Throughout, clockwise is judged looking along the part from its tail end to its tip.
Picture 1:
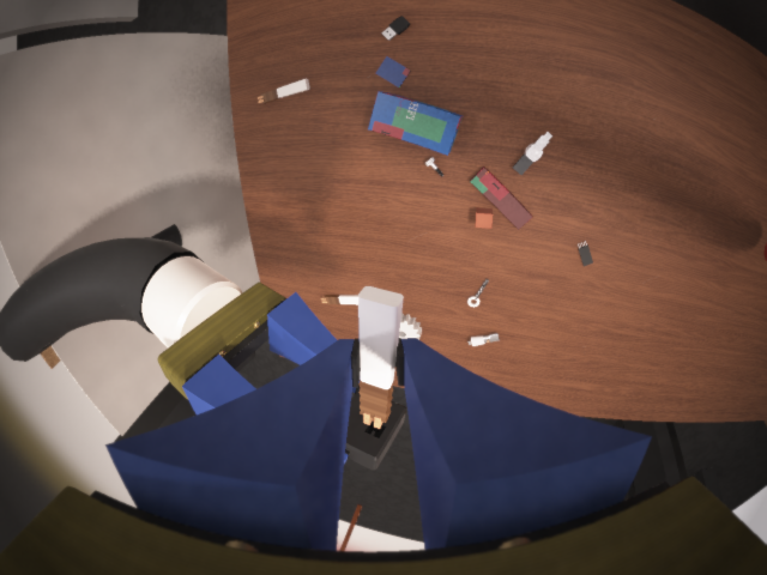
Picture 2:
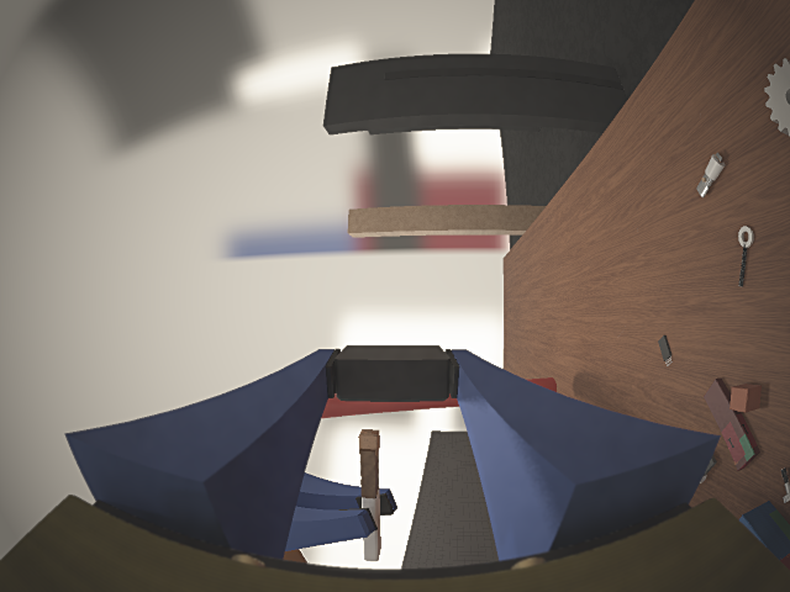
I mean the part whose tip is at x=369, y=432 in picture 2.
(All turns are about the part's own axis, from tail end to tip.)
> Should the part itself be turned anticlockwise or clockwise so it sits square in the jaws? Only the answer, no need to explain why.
Anticlockwise
